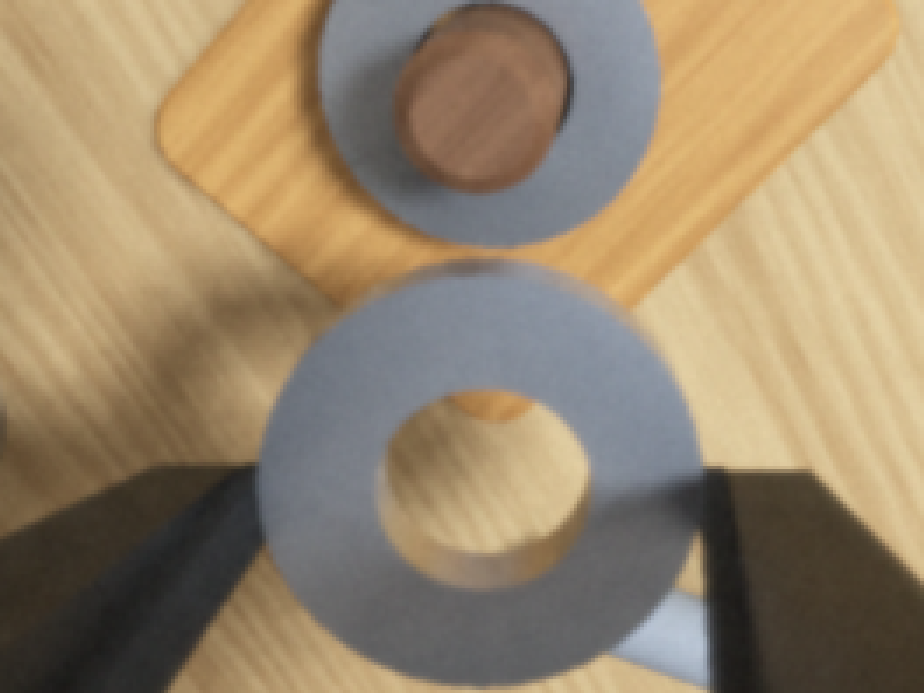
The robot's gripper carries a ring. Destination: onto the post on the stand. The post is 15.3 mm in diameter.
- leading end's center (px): (488, 460)
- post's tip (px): (473, 118)

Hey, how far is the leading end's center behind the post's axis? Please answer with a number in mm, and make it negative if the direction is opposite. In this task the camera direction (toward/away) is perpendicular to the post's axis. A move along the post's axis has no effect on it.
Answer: 23.2

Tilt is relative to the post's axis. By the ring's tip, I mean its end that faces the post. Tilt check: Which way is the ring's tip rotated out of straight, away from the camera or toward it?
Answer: The tip is rotated 6° away from the camera.

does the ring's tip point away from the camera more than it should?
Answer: yes
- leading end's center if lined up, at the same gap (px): (446, 166)
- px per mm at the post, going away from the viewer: 10.7
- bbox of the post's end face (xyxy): [411, 56, 534, 178]
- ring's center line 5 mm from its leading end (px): (485, 482)
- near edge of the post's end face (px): (491, 59)
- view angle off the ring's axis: 21°
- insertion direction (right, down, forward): [-0.02, -0.36, 0.93]
